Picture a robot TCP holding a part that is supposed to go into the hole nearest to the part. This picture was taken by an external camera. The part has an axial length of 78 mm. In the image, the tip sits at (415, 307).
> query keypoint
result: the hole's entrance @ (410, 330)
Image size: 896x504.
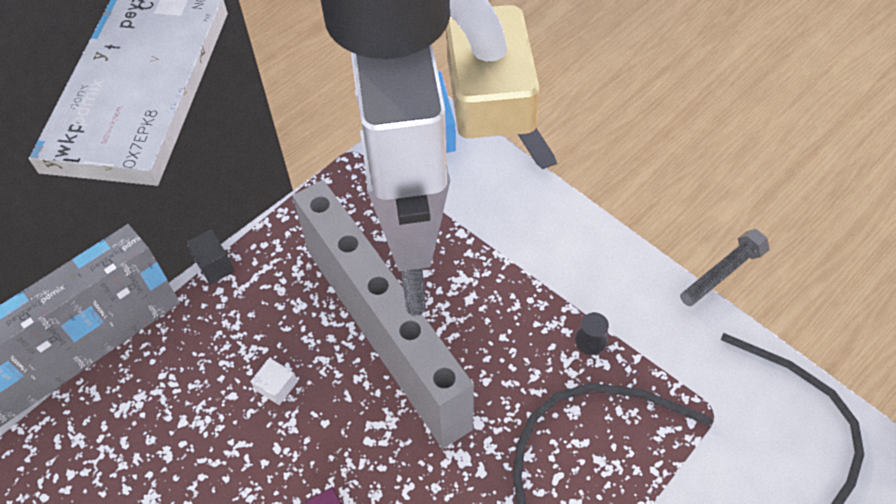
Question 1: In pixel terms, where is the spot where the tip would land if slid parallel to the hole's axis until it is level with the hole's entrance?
(418, 329)

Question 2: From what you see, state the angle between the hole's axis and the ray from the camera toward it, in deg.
28 degrees

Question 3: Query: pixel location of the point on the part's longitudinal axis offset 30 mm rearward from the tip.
(413, 281)

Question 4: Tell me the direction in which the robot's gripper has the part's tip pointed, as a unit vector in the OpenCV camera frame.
[0.02, 0.54, 0.84]

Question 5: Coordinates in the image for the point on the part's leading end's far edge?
(414, 299)

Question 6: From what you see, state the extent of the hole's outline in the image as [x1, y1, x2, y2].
[399, 320, 421, 340]

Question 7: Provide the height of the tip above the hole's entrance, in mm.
26.8 mm

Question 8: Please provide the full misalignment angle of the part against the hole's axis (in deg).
0 degrees
